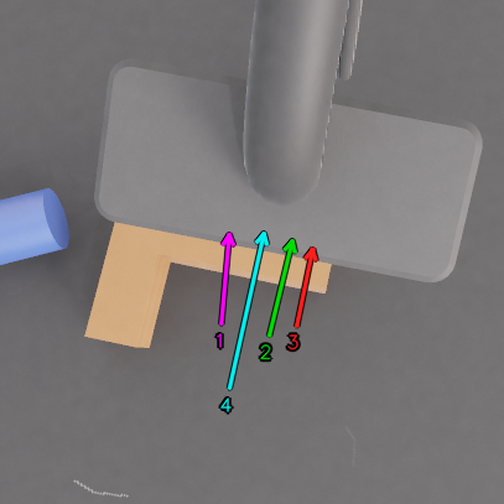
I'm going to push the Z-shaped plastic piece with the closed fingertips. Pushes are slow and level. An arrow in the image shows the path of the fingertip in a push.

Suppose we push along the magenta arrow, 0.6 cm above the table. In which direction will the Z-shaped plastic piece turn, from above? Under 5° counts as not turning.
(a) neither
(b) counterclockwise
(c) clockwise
a
